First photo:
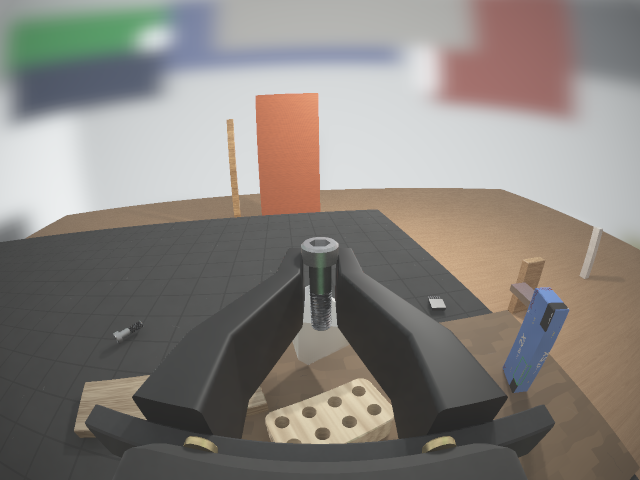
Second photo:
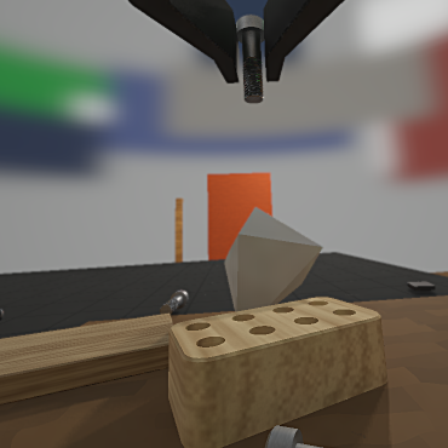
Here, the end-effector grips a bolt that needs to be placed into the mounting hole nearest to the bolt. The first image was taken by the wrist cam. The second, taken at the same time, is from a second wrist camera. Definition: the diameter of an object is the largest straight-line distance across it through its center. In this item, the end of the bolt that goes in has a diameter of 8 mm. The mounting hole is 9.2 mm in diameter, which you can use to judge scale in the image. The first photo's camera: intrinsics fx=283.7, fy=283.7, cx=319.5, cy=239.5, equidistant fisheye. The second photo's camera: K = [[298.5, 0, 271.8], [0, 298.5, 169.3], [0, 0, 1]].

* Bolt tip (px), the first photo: (321, 325)
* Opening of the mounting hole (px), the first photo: (322, 433)
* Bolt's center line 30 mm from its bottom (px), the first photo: (319, 254)
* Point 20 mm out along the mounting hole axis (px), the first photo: (322, 416)
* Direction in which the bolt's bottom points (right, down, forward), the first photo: [0.02, 0.93, 0.37]
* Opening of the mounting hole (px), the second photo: (262, 330)
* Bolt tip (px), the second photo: (253, 100)
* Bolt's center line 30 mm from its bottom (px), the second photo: (251, 32)
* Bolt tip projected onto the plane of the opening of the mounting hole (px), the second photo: (263, 330)
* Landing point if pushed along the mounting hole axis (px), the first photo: (323, 433)
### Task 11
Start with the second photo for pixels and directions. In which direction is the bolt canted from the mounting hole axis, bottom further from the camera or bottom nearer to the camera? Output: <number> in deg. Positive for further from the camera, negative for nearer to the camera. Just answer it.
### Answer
0.0
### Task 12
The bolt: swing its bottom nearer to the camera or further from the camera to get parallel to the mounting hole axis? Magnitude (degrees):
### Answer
0.0°
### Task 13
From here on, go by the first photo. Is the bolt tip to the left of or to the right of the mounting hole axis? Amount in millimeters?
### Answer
0 mm
